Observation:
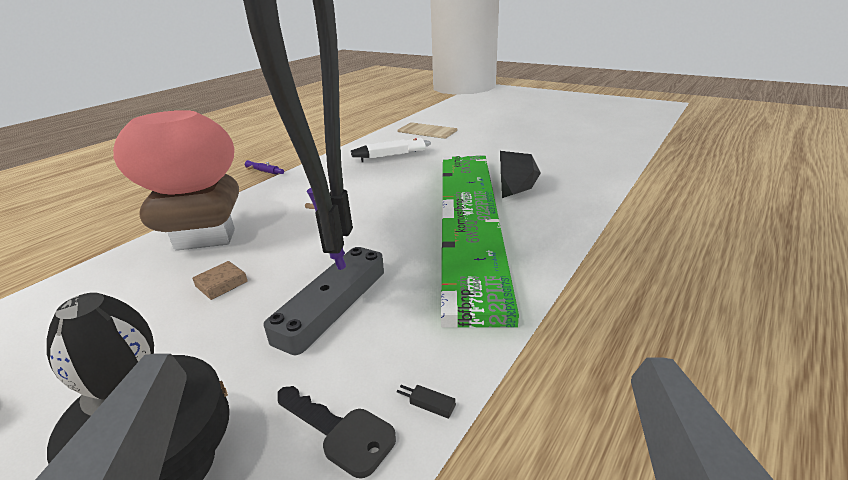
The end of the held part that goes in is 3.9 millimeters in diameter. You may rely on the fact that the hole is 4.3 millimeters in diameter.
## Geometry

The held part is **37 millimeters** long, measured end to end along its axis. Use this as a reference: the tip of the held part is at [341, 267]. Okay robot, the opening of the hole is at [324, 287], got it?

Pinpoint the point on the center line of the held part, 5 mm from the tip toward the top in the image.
[338, 257]
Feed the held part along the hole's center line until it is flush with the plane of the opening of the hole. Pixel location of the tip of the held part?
[345, 288]
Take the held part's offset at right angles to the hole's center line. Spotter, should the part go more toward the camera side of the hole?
No
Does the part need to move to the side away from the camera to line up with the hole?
Yes
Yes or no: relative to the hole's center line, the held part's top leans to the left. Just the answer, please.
yes
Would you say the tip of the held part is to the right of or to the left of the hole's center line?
right
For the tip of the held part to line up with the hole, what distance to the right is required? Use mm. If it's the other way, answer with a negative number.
-8.7
